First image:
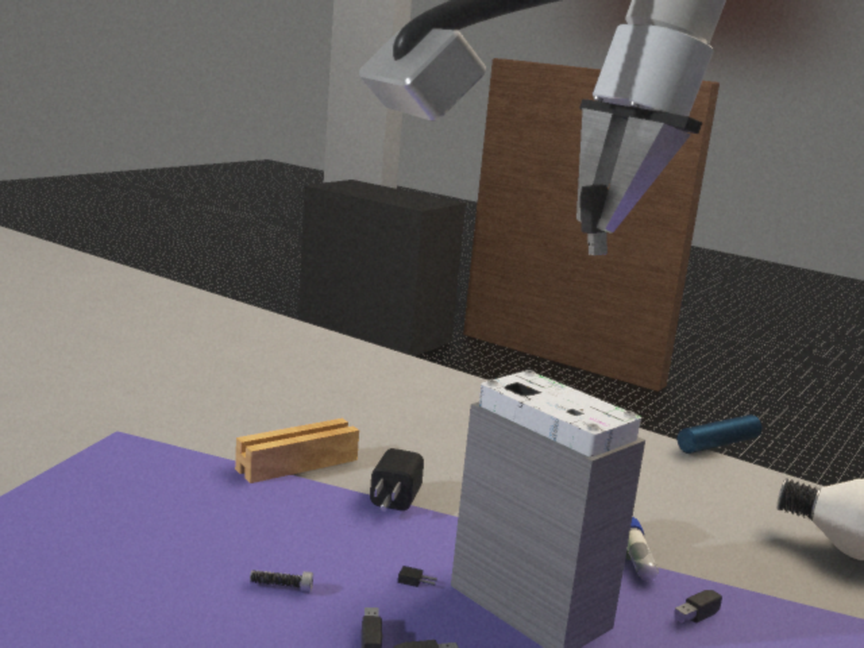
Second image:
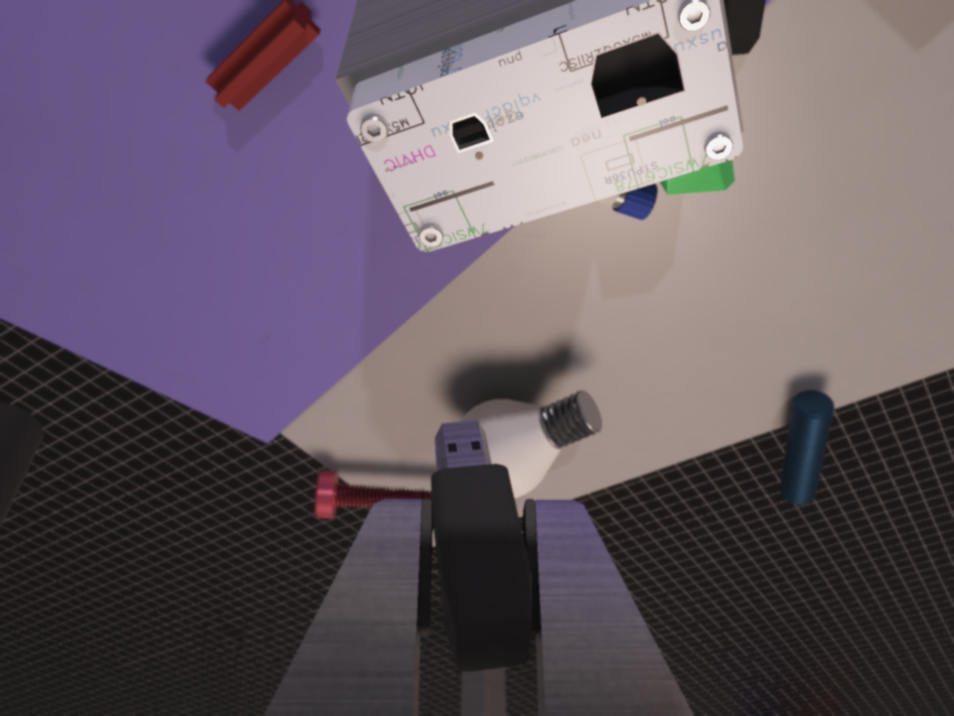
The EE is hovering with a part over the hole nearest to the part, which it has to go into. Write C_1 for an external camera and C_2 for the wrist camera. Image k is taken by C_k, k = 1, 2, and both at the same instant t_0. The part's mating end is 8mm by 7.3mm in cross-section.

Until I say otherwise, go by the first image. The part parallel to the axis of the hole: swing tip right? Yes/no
no
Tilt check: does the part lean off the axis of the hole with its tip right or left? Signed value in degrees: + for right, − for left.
11
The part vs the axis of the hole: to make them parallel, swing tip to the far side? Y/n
yes
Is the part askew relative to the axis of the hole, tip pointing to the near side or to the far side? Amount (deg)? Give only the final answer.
near side, 2°
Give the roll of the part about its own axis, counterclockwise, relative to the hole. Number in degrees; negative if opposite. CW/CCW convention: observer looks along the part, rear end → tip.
-22
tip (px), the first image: [597, 254]
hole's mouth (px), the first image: [574, 412]
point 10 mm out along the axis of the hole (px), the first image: [576, 395]
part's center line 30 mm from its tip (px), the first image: [594, 197]
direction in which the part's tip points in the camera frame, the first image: [0.09, 0.97, 0.22]
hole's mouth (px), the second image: [469, 132]
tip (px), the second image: [460, 437]
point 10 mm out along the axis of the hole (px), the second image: [468, 155]
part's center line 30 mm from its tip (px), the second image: [486, 602]
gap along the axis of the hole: 90.8 mm
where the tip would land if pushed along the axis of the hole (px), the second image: [469, 132]
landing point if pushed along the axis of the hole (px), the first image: [574, 412]
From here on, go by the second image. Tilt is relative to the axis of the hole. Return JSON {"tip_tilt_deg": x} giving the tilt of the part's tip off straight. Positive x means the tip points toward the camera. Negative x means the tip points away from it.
{"tip_tilt_deg": -8}
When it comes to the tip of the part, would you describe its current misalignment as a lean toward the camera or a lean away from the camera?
Away
